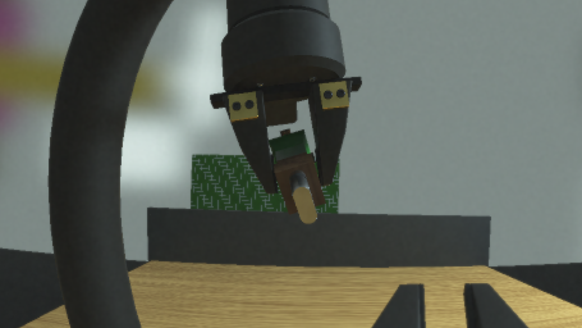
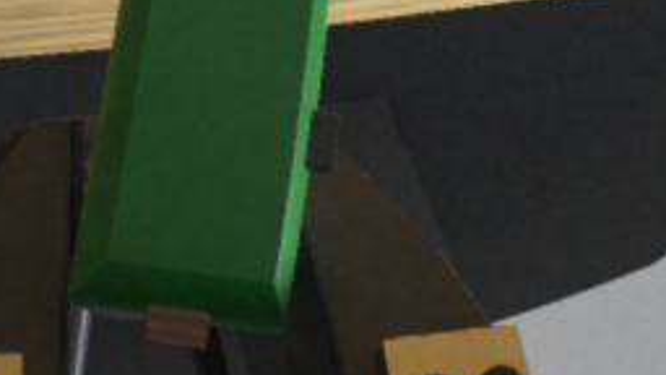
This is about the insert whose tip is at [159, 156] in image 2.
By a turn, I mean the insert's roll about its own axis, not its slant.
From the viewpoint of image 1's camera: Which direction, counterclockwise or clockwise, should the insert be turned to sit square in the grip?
Clockwise

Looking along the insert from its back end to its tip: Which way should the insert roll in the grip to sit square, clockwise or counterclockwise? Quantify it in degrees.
Counterclockwise, 10°
